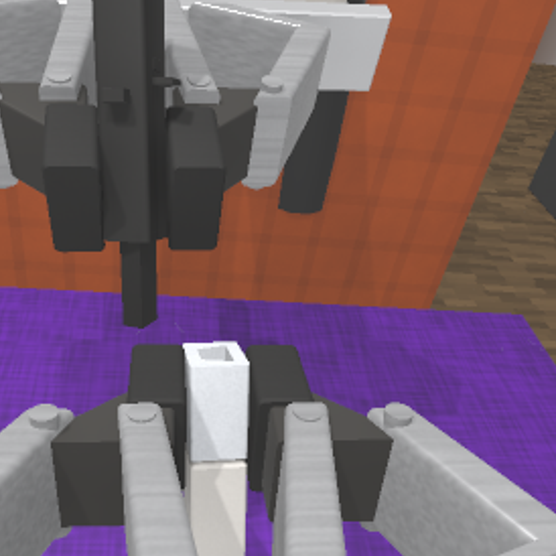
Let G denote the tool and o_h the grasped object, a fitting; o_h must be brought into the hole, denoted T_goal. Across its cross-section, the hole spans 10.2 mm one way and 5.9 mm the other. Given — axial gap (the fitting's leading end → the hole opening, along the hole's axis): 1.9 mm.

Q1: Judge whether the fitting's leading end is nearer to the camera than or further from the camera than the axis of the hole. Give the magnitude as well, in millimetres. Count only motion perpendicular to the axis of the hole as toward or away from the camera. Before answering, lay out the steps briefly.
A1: Leading end at [139, 323], hole at [214, 353]
Gap along the axis ≈ 1.9 mm
Pushed straight in, it lands at [139, 332]
Its miss has a component of 22.3 px further from the camera
Scale that way ≈ 1.39 px/mm
Offset = 22.3 / 1.39 = 16.0 mm
Answer: Further, 16.0 mm
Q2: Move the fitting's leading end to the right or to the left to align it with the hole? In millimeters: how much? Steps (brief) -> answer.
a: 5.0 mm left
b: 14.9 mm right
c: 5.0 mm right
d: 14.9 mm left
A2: Leading end at [139, 323], hole at [214, 353]
Gap along the axis ≈ 1.9 mm
Pushed straight in, it lands at [139, 332]
Its miss has a component of 74.2 px to the left
Scale that way ≈ 4.98 px/mm
Offset = 74.2 / 4.98 = 14.9 mm
Answer: b
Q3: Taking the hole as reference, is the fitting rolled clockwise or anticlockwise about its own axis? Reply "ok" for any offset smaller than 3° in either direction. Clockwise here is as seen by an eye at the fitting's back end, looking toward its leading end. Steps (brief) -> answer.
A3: Across its leading end, its midline runs from [128, 322] to [150, 324]
Matched to the hole, that would run from [127, 323] to [151, 322]
So it's rolled about 24° clockwise
Answer: Clockwise
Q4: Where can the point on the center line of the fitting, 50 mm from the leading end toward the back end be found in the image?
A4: [130, 61]
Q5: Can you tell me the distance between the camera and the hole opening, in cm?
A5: 12.3 cm
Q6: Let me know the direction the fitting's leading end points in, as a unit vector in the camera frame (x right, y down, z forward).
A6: [-0.01, 0.94, 0.33]
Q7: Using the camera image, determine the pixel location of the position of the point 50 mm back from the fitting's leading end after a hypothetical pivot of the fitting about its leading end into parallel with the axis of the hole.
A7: [130, 61]
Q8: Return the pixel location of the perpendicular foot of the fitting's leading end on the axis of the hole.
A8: [214, 343]
